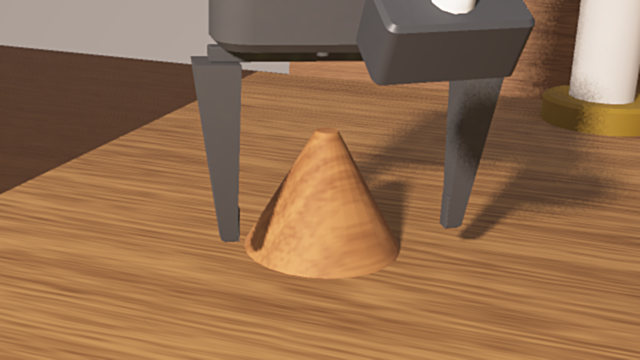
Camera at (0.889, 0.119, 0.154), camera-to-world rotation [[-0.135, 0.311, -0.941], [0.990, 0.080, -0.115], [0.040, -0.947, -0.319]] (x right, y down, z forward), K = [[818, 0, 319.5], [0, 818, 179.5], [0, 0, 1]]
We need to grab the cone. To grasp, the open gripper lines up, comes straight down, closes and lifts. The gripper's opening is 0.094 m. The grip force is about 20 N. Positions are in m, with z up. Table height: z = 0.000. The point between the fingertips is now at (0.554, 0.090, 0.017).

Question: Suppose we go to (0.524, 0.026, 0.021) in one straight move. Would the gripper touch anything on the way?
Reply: Yes.
